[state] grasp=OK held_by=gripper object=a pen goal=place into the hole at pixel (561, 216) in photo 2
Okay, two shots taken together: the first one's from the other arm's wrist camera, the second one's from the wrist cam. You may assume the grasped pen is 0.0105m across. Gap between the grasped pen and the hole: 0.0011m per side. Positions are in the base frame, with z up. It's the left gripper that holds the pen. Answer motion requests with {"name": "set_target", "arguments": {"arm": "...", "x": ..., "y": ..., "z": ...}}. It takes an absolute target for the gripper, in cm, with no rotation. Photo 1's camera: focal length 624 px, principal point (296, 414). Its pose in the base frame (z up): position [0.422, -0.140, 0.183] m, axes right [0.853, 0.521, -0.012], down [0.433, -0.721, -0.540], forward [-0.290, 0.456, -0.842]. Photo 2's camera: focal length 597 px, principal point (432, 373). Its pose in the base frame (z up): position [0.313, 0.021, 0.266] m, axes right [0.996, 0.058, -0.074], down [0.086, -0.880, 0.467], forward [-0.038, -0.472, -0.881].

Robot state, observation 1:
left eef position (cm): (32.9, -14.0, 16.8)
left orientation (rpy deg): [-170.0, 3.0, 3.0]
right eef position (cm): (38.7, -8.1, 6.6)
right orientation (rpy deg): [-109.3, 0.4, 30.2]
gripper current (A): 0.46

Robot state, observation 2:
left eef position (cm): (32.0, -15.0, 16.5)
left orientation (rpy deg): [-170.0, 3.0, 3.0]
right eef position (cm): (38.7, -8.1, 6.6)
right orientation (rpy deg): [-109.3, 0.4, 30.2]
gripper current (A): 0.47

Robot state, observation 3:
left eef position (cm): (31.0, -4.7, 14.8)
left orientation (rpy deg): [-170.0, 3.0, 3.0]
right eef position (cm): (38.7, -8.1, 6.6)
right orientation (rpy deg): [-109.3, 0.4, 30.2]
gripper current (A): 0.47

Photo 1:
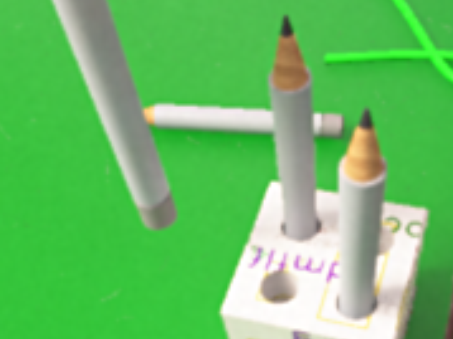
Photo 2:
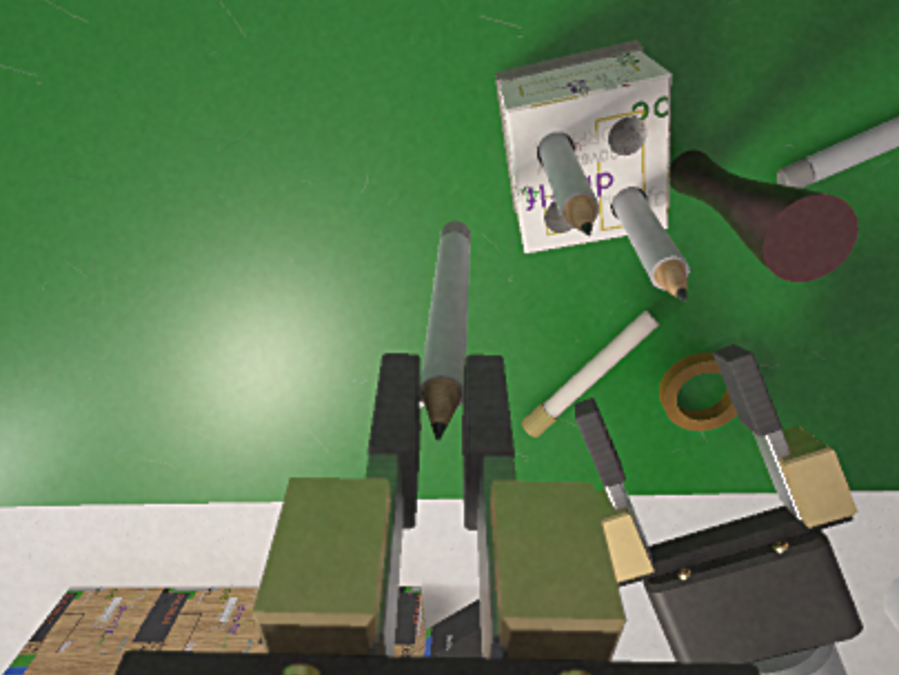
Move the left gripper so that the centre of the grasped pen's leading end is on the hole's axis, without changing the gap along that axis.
{"name": "set_target", "arguments": {"arm": "left", "x": 34.8, "y": -4.3, "z": 14.7}}
